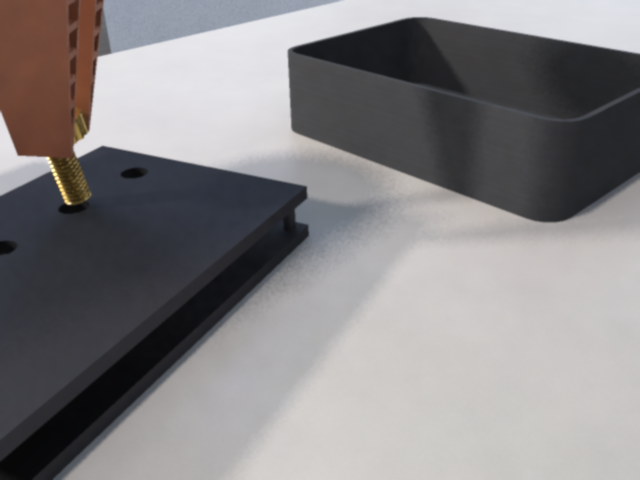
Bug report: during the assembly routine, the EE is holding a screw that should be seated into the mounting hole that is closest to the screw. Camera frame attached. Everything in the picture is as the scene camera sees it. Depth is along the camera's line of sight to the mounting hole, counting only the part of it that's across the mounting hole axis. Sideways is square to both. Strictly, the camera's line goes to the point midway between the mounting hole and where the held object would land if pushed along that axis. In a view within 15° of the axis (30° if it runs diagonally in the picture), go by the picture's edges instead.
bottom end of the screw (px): [78, 198]
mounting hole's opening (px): [73, 207]
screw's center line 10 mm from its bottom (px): [68, 175]
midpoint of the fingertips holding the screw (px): [55, 142]
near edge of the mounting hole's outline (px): [75, 213]
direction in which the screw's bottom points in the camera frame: [0.16, 0.83, 0.54]
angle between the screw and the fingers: 15.3°
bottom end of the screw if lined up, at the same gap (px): [72, 201]
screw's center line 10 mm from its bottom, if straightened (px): [73, 174]
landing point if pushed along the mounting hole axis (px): [79, 204]
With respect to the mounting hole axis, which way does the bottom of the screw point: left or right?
right
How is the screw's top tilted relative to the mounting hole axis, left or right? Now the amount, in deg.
8.3° left
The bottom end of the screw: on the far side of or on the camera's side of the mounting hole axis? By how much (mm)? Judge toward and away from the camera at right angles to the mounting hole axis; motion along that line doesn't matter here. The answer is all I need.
1.1 mm to the far side
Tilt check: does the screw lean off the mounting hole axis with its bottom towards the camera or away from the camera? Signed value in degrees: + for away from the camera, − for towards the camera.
0.1
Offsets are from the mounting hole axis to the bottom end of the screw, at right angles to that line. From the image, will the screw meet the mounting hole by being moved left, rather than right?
Yes
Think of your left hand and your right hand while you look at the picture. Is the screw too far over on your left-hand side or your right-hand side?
It's too far over on the right-hand side.
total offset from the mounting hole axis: 2.5 mm
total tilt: 8.3°
